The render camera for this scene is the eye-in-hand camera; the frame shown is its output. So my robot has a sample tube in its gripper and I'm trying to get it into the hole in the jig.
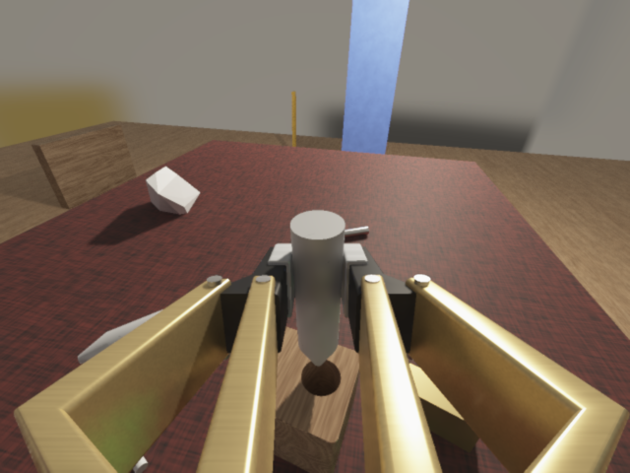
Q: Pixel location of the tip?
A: (318, 361)
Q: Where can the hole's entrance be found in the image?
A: (321, 376)
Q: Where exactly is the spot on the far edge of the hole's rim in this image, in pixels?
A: (321, 358)
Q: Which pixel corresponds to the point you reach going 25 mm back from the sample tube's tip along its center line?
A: (318, 332)
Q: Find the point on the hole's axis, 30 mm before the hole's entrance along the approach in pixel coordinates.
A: (323, 339)
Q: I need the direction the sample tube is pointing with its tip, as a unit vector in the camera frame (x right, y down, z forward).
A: [0.01, 0.82, 0.57]
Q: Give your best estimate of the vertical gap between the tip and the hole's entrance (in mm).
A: 2.9
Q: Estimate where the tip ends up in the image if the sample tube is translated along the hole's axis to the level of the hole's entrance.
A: (318, 364)
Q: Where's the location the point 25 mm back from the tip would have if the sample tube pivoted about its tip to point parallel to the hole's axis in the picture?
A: (319, 331)
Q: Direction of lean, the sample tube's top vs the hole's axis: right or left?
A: left
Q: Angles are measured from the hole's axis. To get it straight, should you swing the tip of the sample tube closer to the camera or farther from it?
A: closer
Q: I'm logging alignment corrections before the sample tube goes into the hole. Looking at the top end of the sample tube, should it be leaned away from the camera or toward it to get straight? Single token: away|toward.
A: away
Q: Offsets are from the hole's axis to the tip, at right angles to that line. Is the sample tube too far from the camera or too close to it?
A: Too far from the camera, by 6.7 mm.
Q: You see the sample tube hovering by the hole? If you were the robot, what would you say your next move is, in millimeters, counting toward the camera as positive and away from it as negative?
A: +6.7 mm
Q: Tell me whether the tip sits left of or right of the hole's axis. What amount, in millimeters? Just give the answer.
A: 2.0 mm left
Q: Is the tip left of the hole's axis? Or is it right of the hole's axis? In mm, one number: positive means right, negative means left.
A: -2.0
